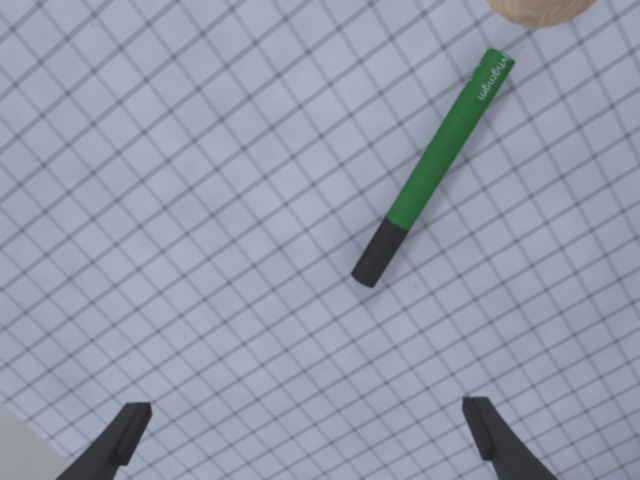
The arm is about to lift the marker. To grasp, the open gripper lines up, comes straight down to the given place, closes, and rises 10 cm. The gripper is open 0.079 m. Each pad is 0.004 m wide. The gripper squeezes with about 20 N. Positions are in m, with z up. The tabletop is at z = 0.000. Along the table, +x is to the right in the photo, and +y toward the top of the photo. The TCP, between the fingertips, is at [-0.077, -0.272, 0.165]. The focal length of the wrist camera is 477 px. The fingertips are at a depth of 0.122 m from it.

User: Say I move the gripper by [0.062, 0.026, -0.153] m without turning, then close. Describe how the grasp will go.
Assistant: It slips out of the fingers as they lift.
